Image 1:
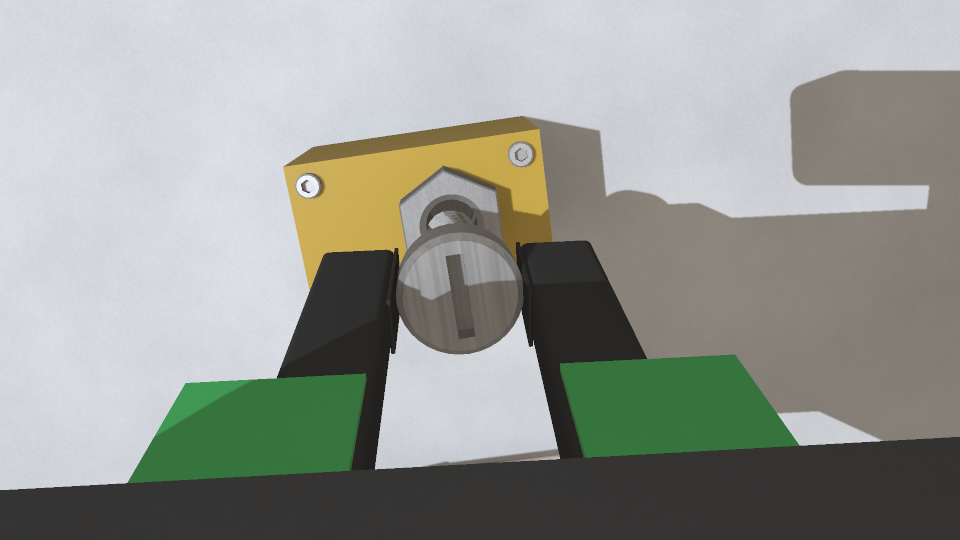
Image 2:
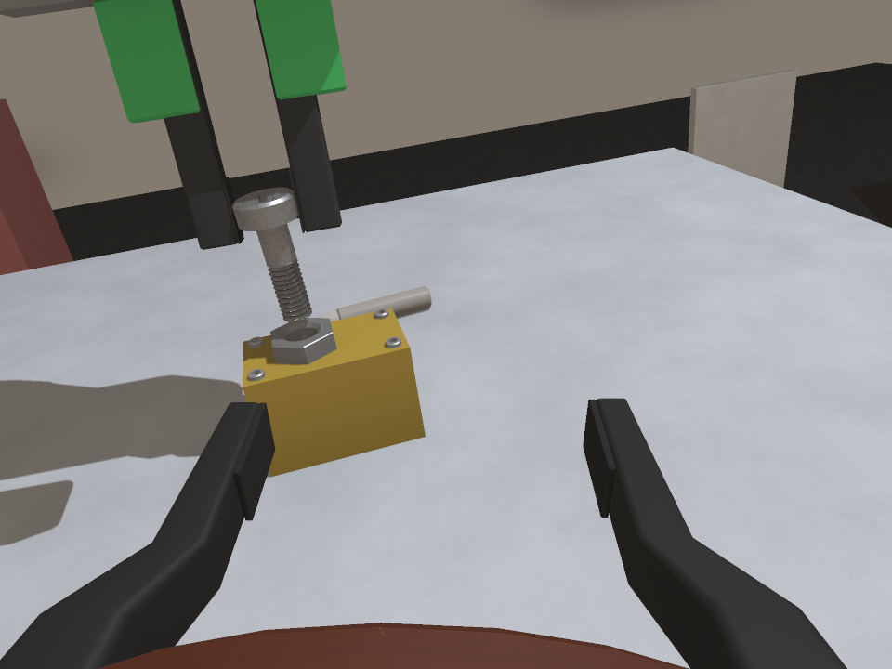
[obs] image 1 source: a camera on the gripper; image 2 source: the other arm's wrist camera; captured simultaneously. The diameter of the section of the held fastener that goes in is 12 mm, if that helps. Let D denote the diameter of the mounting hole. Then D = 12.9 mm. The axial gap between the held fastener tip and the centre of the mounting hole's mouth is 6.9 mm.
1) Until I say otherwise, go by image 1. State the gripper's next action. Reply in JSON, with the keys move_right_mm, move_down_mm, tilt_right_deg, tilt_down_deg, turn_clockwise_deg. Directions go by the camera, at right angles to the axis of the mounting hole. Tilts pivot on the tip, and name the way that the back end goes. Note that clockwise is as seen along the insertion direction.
{"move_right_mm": 0.3, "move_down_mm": -0.3, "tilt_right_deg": -2, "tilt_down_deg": 0, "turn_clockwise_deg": 0}

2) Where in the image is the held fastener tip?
(450, 233)

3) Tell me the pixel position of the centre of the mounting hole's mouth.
(452, 226)

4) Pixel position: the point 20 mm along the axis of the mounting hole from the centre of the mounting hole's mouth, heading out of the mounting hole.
(452, 245)

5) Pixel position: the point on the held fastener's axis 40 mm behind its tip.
(458, 282)

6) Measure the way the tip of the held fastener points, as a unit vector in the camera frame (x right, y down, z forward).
[-0.07, -0.27, 0.96]

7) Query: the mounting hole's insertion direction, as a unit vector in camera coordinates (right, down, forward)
[-0.04, -0.27, 0.96]

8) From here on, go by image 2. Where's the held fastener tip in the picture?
(298, 315)

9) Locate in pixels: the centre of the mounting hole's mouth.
(301, 331)

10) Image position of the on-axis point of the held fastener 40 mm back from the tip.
(269, 220)

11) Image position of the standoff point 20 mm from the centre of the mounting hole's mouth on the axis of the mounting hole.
(289, 286)

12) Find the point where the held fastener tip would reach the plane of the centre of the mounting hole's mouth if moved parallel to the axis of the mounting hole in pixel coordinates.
(302, 331)

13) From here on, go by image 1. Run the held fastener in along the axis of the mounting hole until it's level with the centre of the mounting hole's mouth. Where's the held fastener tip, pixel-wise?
(450, 227)
